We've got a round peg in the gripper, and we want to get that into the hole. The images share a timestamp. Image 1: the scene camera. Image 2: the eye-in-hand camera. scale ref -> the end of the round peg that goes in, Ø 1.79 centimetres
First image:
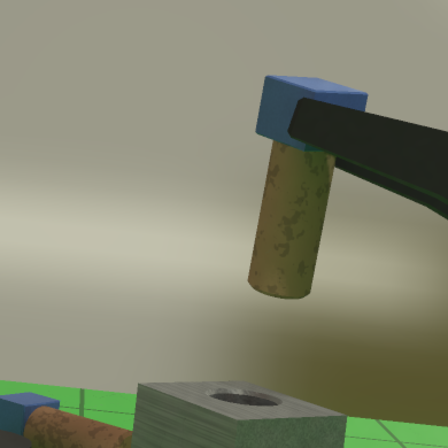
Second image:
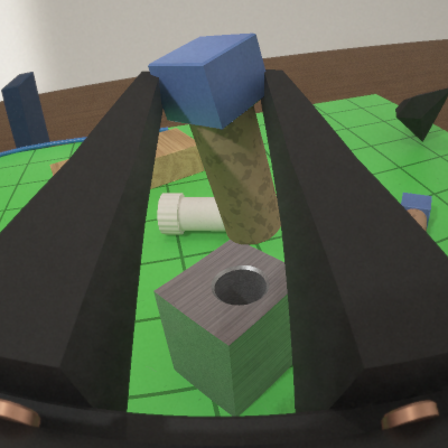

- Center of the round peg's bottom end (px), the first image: (278, 290)
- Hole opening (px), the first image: (243, 397)
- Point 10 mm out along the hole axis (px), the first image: (247, 361)
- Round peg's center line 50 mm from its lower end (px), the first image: (310, 117)
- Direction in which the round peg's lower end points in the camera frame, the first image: [-0.16, 0.97, 0.19]
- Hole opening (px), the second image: (240, 284)
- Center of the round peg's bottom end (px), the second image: (254, 227)
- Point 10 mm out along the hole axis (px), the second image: (238, 264)
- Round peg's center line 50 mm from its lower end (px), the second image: (211, 82)
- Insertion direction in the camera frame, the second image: [0.12, 0.93, 0.36]
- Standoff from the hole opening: 30 mm
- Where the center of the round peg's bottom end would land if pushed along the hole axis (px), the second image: (257, 294)
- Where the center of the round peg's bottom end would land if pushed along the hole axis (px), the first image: (266, 396)

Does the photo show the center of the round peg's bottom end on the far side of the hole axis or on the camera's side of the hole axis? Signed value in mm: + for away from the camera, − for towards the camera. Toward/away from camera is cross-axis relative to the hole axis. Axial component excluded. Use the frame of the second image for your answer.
-6

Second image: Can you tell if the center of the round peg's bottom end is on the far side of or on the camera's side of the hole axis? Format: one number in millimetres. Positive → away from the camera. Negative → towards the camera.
-6

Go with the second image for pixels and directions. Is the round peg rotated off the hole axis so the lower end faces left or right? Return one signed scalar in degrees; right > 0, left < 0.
10

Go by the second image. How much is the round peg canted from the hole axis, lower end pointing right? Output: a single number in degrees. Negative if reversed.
10

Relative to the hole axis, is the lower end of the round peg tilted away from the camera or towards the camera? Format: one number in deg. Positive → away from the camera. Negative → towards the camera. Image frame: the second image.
5

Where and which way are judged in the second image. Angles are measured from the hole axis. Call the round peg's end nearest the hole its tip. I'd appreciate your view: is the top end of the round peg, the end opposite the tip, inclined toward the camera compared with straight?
Yes

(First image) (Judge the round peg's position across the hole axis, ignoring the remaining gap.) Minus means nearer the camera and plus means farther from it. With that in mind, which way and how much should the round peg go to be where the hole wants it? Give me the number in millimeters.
-5 mm

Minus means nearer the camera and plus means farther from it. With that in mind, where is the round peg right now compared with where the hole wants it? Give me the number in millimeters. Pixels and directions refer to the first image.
+5 mm
